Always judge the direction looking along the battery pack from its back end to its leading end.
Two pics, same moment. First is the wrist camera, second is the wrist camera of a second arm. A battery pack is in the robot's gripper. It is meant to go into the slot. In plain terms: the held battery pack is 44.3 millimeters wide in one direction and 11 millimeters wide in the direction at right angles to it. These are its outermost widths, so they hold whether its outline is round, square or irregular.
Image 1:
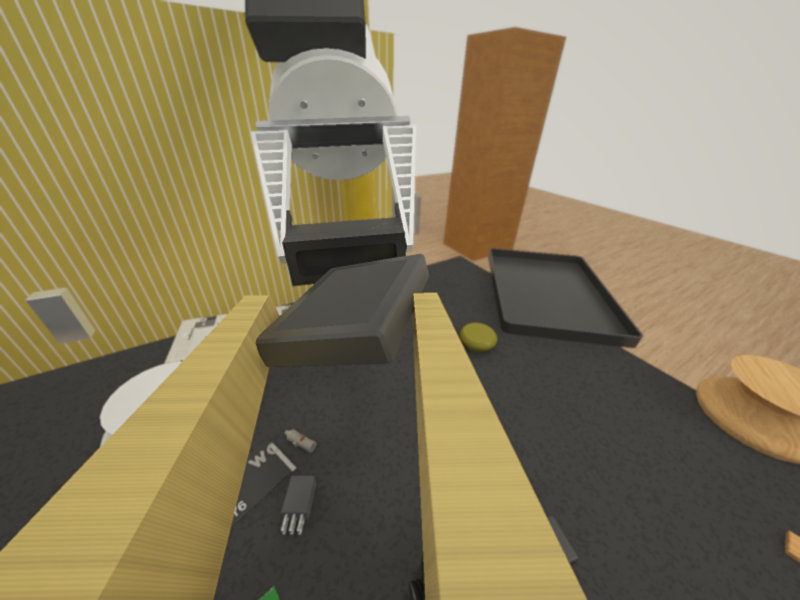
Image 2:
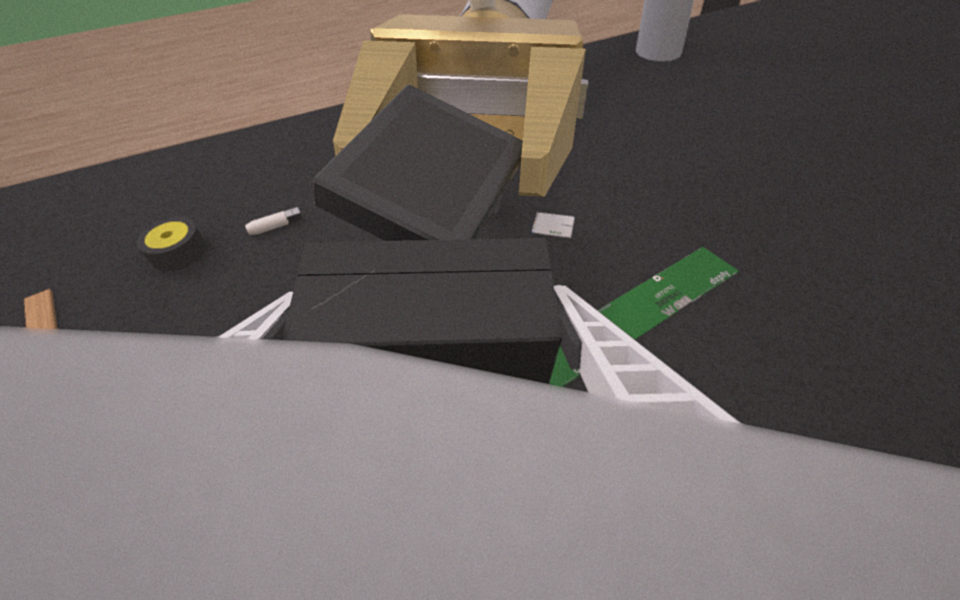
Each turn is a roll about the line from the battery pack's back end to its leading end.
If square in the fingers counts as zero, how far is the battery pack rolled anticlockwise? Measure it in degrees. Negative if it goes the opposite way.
16
